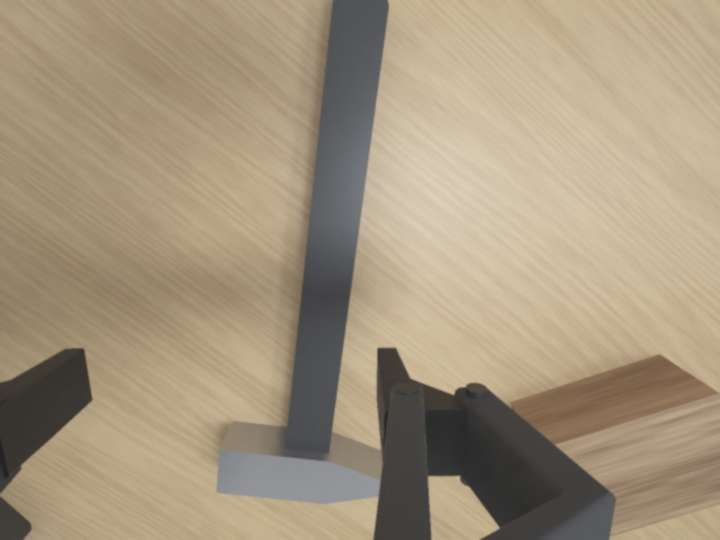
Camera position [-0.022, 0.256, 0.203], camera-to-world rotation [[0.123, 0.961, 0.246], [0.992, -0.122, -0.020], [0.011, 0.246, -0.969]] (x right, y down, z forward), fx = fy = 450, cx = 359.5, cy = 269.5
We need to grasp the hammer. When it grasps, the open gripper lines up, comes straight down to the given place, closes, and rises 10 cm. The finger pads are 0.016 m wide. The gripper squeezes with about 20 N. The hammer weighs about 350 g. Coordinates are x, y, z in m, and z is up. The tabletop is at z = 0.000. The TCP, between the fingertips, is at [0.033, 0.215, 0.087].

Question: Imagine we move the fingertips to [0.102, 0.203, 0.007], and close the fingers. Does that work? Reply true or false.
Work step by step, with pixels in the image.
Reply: Open fingertips: [196, 428] and [361, 427]
Their height above the table: 0.007 m
Way in: clear.
The fingers overlap it by 0.016 m from their tips.
Width at the pads: 0.052 m
Once gripped, the pads press on it about 5° from head-on.
Weight: about 350 g
Center of mass: [303, 439], 0.008 m horizontally from the middle of where it's gripped
The pads can hold that.
Answer: true

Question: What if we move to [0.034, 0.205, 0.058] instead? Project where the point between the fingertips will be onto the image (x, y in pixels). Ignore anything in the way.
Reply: [229, 340]

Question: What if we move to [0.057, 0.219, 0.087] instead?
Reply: [262, 446]

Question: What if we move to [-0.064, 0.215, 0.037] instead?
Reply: [216, 44]

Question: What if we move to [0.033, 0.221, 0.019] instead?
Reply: [290, 297]

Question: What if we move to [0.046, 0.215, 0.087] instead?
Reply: [241, 413]

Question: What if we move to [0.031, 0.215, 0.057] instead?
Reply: [254, 329]

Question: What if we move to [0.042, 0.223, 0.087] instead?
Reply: [267, 398]
